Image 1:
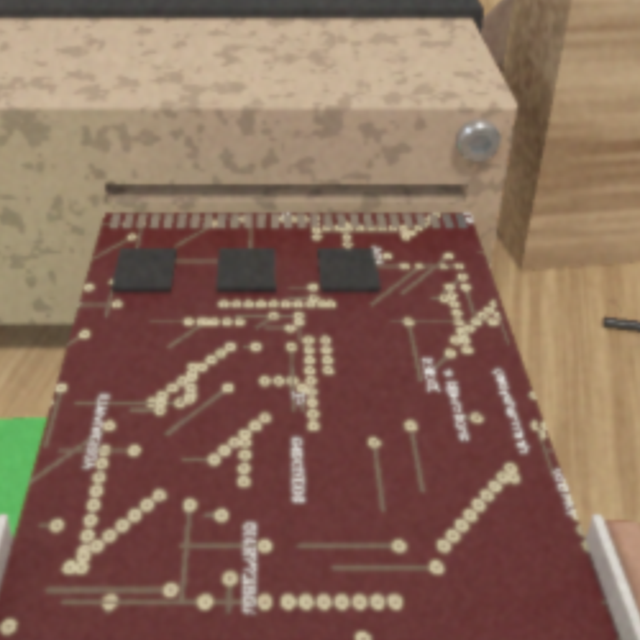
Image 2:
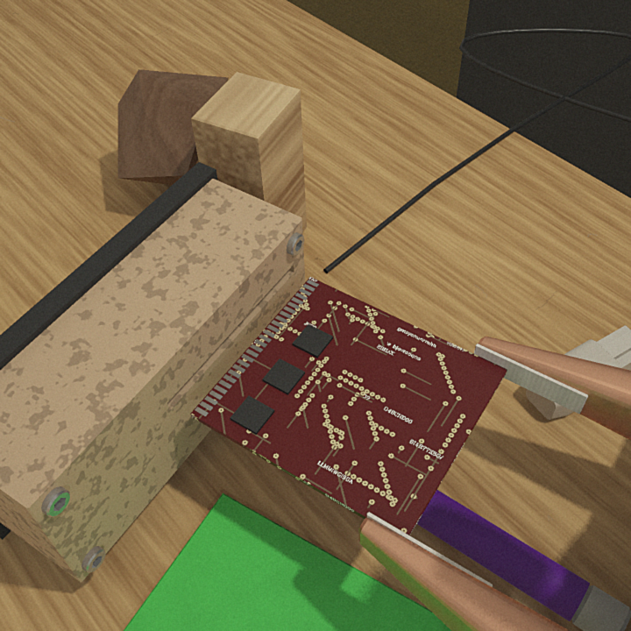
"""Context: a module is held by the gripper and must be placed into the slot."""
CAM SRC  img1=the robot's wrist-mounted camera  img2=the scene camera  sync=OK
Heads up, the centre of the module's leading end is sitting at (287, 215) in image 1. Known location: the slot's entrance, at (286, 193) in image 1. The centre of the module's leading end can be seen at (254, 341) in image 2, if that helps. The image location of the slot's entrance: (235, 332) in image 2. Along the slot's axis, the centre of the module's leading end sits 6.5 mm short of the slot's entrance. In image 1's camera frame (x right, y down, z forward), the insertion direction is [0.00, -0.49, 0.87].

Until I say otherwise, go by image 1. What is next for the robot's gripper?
It's lined up and straight, so guide it straight in.

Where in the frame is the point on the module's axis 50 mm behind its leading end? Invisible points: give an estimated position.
(298, 514)

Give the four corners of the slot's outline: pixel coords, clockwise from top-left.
(104, 183), (468, 183), (465, 202), (106, 202)

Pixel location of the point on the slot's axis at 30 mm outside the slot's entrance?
(290, 328)

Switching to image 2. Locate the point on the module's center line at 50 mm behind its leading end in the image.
(414, 425)

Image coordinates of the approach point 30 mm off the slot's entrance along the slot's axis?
(325, 380)

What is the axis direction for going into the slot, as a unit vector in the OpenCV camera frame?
[-0.84, -0.41, 0.36]

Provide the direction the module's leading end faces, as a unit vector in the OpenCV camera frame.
[-0.84, -0.41, 0.36]

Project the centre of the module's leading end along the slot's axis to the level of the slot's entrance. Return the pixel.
(235, 331)

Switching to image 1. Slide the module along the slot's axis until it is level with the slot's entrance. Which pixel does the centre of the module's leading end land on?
(286, 191)
